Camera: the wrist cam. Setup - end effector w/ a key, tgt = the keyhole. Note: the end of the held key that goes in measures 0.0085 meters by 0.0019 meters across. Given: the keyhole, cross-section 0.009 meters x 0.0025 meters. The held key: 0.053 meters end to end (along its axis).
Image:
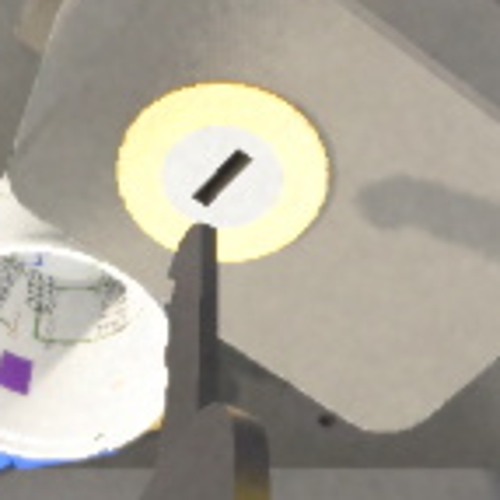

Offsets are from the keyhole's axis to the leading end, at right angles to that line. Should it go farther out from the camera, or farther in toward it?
Farther out from the camera, 3.2 mm.
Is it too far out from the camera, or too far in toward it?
Too far in toward the camera, 3.2 mm.
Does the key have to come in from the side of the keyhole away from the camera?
No
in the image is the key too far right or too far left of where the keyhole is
too far left
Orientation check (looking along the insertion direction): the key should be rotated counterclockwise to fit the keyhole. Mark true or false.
False
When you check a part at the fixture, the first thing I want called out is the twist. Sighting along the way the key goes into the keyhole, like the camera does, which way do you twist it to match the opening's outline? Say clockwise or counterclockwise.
clockwise
